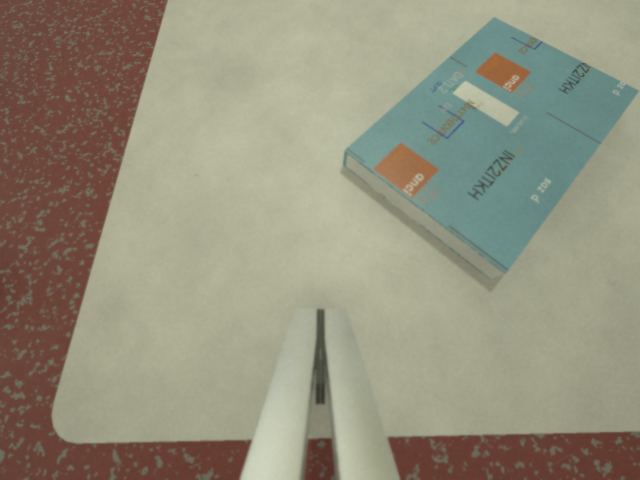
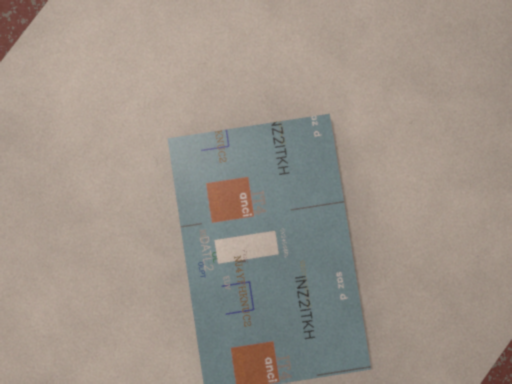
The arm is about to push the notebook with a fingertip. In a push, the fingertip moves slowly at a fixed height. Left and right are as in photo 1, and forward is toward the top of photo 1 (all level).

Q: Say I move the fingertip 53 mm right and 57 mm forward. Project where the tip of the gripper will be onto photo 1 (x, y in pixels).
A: (431, 195)

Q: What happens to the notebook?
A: It slides along with almost no turn.
